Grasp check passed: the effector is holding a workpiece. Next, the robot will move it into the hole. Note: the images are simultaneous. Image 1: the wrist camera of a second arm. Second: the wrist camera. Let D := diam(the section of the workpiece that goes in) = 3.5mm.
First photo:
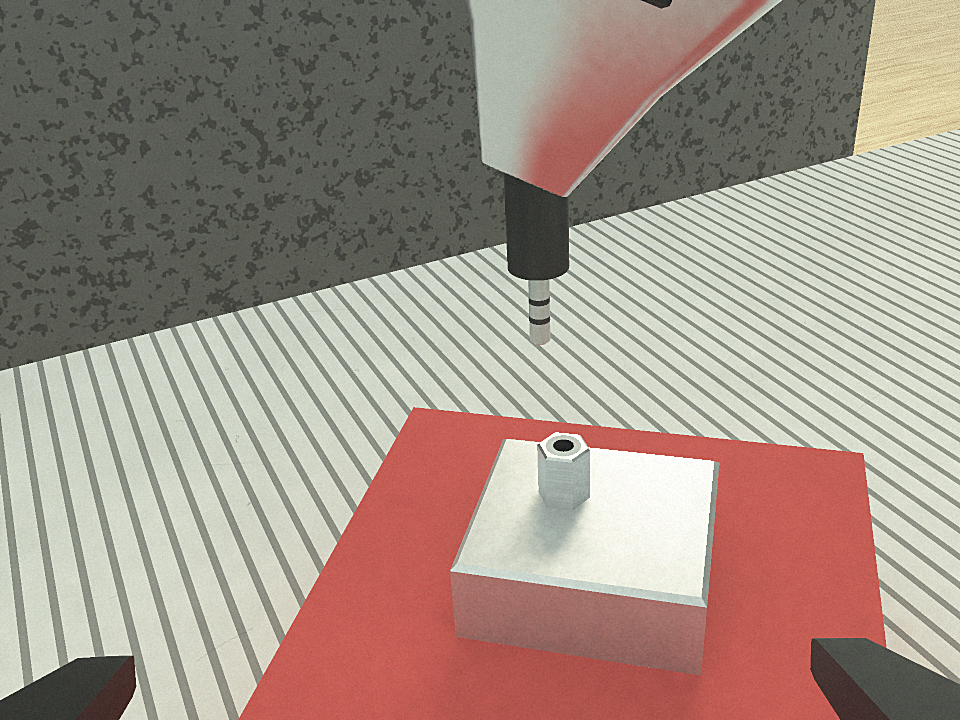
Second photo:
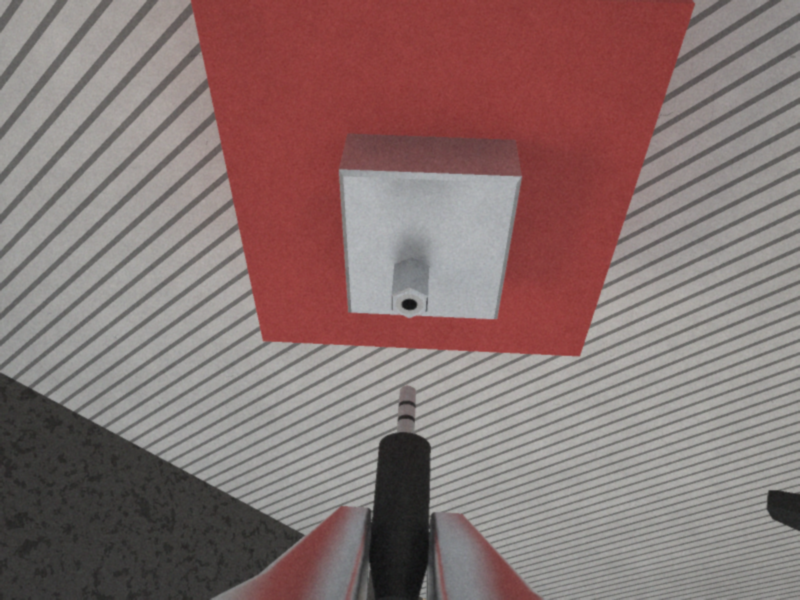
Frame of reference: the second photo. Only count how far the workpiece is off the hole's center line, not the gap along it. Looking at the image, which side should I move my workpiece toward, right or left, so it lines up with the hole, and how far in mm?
Left, 0.8 mm
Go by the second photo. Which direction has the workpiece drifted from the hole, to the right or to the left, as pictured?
It has drifted to the right.
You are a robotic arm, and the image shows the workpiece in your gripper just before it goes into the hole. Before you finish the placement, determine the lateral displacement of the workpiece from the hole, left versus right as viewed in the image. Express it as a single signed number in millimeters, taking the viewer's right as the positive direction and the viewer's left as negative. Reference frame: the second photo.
+0.8 mm
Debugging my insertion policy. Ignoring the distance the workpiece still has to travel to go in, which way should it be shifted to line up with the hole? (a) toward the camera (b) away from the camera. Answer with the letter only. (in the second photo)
a
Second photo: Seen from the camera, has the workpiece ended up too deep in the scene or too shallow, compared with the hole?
Too deep
